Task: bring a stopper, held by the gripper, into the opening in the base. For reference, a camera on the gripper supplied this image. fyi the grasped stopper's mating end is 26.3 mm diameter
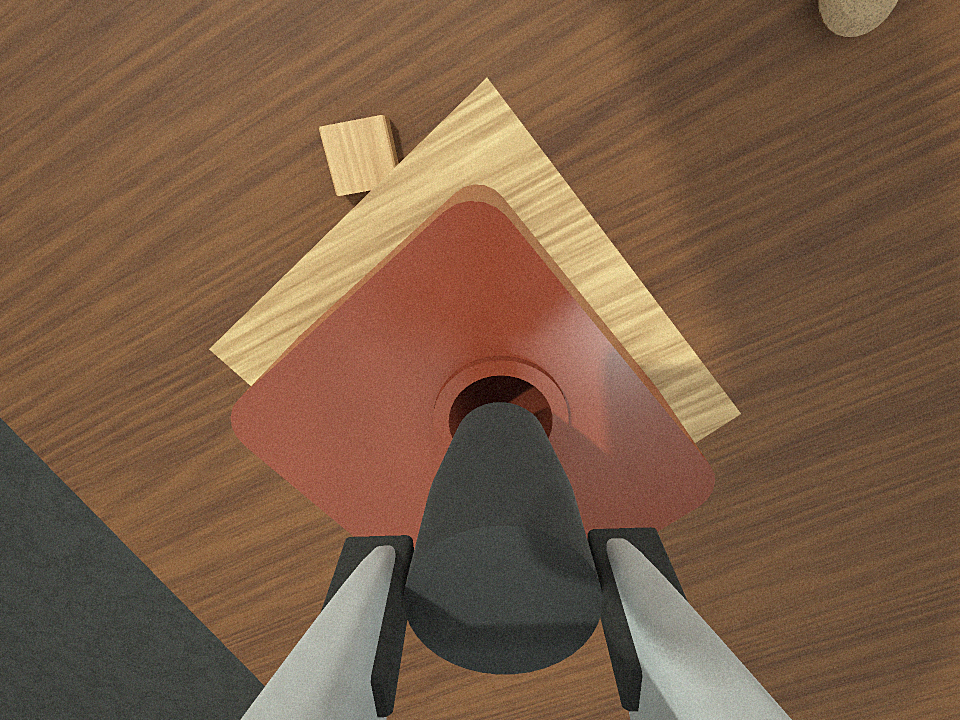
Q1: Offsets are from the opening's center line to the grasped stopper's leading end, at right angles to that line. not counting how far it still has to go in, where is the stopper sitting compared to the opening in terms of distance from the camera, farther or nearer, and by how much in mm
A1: nearer, 5.7 mm
